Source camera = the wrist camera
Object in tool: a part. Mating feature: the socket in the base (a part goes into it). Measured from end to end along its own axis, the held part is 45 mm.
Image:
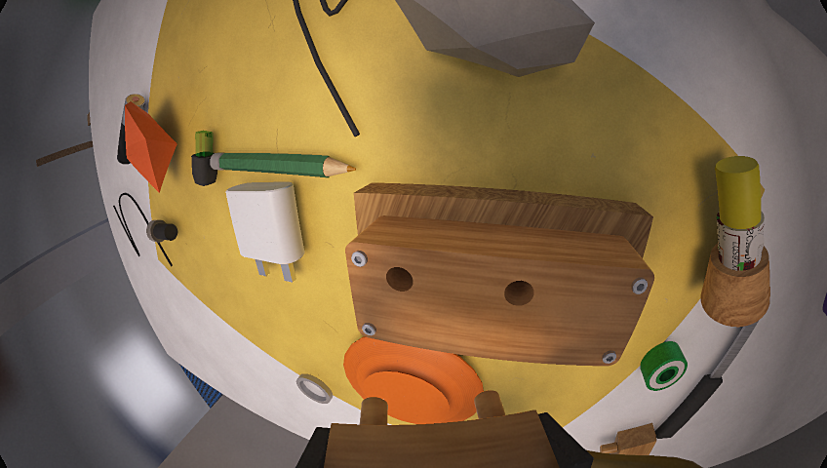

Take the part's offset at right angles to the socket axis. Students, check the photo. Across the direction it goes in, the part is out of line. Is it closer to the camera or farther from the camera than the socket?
Farther
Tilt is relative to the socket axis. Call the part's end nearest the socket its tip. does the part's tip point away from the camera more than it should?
yes
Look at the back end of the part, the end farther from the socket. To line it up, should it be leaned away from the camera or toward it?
Away
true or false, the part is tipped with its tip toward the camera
false
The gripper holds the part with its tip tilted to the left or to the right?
The tip is tilted to the left.
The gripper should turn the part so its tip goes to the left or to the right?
So the tip goes to the right.
